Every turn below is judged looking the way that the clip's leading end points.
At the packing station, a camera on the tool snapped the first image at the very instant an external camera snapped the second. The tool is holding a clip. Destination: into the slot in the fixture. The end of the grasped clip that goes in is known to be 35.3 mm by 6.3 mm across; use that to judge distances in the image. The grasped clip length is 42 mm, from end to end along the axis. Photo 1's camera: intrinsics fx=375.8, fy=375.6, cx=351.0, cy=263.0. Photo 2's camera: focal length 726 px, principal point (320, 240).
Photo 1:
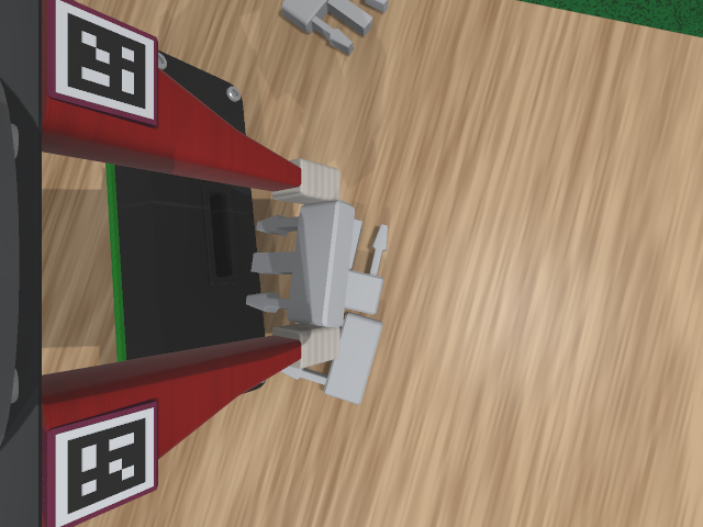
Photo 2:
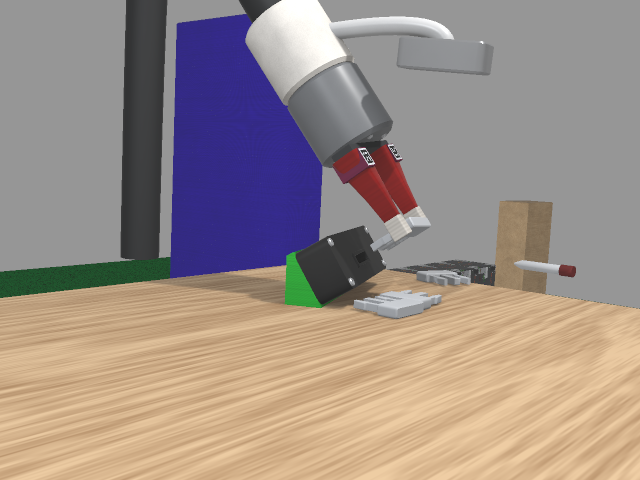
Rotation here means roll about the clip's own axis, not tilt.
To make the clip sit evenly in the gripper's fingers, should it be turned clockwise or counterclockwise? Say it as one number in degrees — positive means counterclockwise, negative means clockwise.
9

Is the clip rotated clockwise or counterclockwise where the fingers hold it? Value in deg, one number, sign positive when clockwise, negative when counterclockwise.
9
